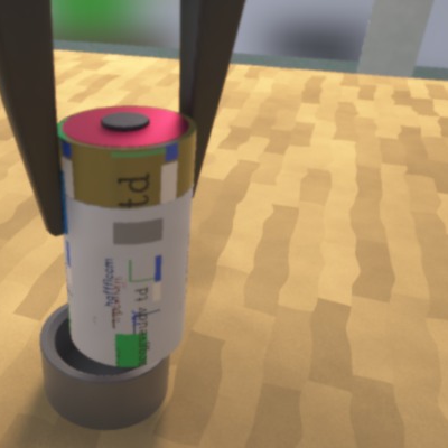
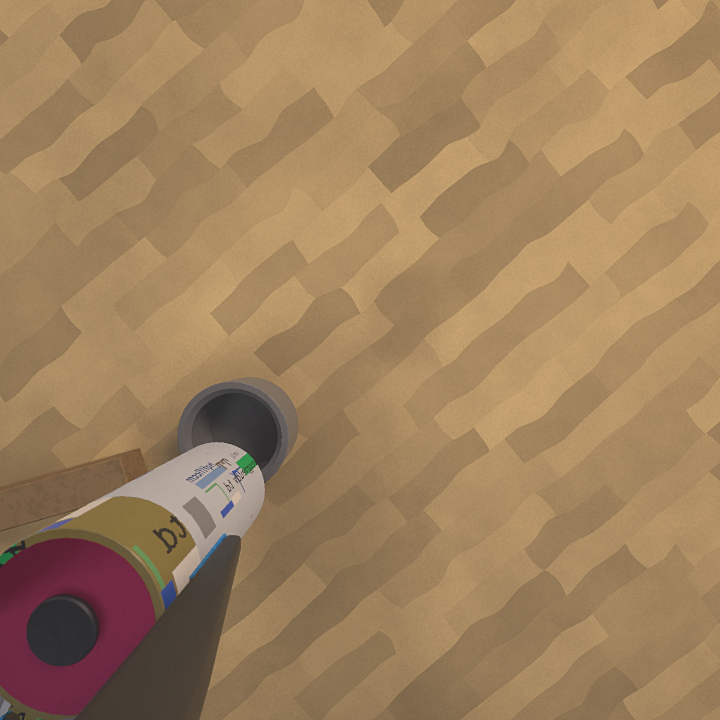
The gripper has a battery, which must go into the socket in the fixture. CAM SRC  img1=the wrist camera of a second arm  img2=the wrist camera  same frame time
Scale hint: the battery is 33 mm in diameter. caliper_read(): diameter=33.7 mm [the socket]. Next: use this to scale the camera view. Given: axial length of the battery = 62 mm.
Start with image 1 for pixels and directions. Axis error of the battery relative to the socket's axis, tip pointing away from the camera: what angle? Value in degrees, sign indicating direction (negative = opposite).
-2
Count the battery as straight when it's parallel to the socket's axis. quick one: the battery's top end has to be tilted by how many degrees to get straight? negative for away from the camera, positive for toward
+2°
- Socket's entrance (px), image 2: (232, 437)
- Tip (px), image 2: (217, 489)
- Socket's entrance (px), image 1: (105, 333)
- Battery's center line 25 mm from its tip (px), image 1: (126, 255)
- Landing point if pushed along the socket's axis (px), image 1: (126, 362)
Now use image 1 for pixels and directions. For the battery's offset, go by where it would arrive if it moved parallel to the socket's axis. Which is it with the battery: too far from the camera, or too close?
Too close to the camera, 13.1 mm.
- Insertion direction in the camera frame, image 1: [0.01, 0.85, 0.53]
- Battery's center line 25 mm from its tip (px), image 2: (179, 524)
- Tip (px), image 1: (126, 327)
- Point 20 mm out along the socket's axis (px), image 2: (209, 453)
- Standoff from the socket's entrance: 13.8 mm
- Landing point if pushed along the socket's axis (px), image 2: (232, 475)
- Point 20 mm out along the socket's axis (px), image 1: (104, 284)
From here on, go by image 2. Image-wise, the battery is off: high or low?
Low
